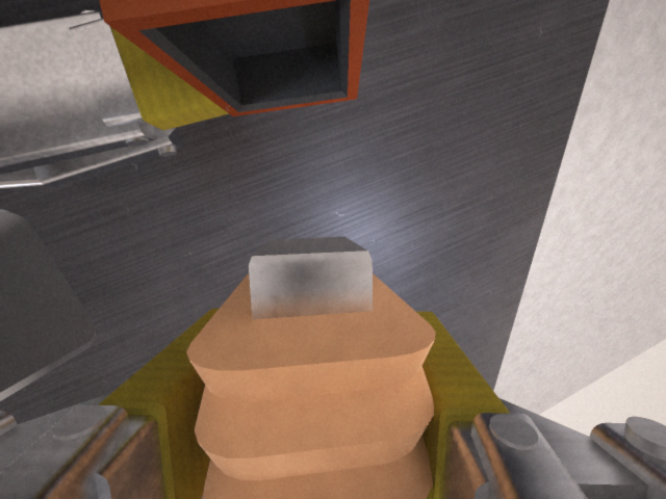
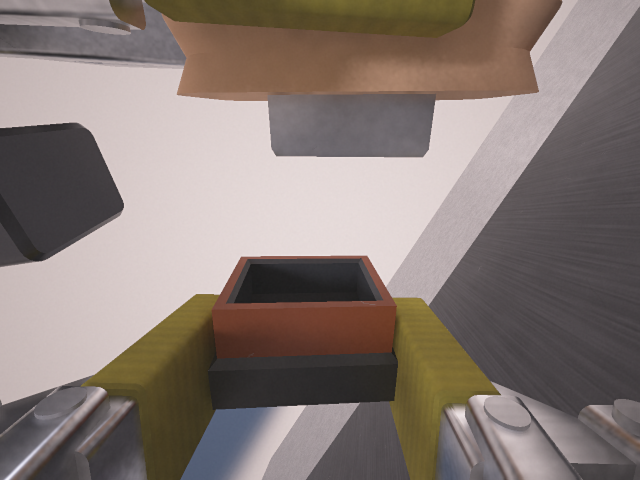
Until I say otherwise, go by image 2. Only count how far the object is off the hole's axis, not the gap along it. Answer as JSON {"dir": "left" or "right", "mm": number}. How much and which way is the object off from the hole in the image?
{"dir": "right", "mm": 9}
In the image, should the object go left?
Yes
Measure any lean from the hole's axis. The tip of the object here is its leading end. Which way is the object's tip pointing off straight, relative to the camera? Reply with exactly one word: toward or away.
away
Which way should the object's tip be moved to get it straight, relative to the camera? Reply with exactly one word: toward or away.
toward
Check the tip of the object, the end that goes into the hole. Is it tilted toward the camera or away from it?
Away from it
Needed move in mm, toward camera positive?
1 mm
